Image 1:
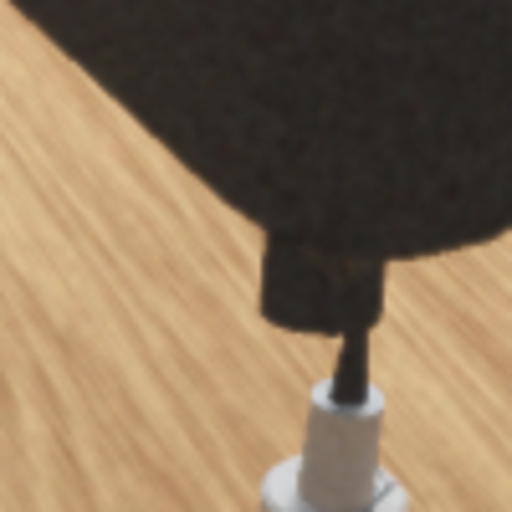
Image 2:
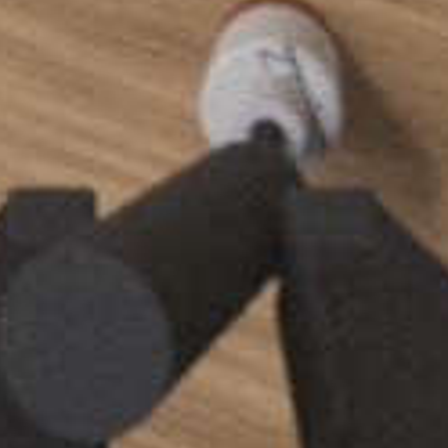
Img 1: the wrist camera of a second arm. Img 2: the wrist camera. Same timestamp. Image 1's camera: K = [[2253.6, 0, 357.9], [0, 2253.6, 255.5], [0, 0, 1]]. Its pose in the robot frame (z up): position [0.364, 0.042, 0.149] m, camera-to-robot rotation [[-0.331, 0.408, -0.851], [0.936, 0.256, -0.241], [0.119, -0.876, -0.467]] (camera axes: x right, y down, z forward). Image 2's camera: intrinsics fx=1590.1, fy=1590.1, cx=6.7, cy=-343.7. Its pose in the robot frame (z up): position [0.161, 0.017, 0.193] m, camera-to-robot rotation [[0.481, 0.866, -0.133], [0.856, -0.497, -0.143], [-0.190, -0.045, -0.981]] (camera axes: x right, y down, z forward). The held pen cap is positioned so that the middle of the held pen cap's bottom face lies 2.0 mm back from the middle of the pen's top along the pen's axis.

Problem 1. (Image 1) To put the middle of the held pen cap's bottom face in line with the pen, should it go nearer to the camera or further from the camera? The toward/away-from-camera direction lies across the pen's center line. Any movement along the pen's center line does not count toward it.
further
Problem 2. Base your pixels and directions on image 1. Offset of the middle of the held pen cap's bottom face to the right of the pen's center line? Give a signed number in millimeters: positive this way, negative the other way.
-3.5
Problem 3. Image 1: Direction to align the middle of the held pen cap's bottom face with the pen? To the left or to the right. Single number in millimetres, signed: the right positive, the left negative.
3.5
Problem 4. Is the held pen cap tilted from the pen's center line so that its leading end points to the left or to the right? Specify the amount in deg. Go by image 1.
3° right
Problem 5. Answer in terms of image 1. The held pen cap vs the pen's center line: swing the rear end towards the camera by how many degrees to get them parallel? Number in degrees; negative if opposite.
11
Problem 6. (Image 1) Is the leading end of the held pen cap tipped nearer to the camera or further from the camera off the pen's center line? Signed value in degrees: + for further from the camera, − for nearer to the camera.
-11
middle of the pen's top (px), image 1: (356, 332)
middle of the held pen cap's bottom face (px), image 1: (320, 317)
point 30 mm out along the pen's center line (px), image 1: (398, 28)
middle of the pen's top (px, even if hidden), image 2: (264, 157)
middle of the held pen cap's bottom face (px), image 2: (249, 204)
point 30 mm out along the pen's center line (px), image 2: (251, 269)
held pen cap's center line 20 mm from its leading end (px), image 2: (193, 251)
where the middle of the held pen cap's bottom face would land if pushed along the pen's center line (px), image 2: (250, 198)
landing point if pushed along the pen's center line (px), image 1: (317, 336)
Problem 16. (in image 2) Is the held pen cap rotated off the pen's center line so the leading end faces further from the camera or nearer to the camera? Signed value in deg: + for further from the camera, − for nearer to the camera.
4
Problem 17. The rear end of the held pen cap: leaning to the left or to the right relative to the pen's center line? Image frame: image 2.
left
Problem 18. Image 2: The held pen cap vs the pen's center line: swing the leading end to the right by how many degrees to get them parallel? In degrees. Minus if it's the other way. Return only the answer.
-11
